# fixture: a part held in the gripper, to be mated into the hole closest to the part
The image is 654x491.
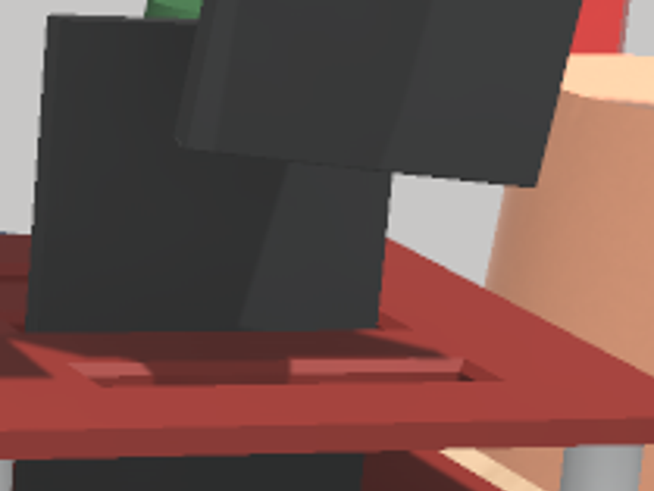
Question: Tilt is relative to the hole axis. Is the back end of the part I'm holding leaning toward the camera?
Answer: Yes.
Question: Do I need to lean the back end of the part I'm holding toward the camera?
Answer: No.
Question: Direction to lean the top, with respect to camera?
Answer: Away from the camera.
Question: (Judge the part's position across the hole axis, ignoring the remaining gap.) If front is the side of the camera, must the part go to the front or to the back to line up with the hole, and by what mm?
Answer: To the front, 1.6 mm.
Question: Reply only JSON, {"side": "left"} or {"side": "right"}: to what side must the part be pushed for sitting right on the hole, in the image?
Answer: {"side": "left"}
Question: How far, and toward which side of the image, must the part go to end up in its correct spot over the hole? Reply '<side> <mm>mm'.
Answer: left 3.0mm
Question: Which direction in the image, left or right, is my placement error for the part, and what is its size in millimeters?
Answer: Right, 3.0 mm
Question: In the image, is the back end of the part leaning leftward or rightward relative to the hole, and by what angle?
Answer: Rightward, 7°
